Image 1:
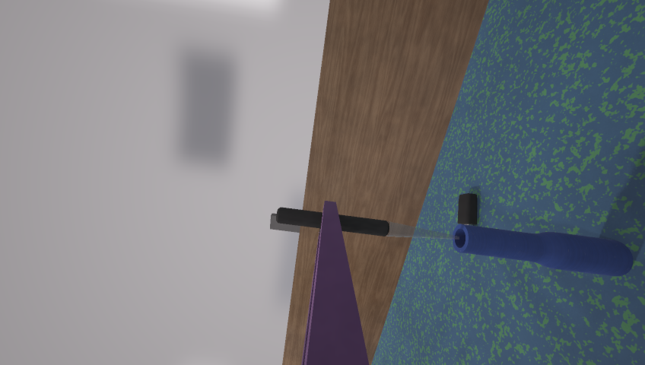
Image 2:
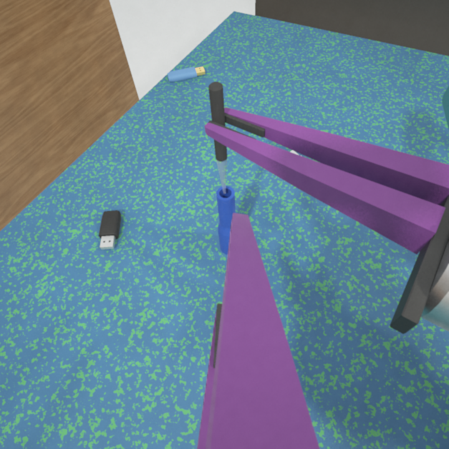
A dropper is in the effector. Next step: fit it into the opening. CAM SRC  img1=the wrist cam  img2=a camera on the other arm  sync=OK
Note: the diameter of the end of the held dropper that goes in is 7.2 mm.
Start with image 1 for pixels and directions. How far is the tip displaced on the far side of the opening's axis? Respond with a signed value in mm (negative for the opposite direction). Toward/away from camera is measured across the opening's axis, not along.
+0.8

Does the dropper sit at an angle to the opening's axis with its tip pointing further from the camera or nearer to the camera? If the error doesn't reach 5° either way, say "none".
none

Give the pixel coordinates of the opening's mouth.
[459, 238]

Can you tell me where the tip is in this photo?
[458, 237]

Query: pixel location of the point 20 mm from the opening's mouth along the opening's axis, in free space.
[419, 233]

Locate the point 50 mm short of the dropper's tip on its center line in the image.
[358, 225]

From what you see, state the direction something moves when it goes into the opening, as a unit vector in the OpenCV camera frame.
[0.99, 0.13, 0.05]

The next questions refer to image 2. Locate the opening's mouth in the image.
[225, 193]

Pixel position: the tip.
[224, 192]

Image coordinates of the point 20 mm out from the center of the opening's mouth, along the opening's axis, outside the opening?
[224, 174]

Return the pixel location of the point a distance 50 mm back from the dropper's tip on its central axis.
[220, 141]

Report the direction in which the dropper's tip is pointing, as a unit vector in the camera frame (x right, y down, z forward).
[0.05, 0.55, 0.83]

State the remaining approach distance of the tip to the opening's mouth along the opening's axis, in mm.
0.2 mm

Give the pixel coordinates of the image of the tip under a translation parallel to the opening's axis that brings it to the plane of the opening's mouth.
[224, 193]

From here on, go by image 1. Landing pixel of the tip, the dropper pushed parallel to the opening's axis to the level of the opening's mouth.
[459, 237]
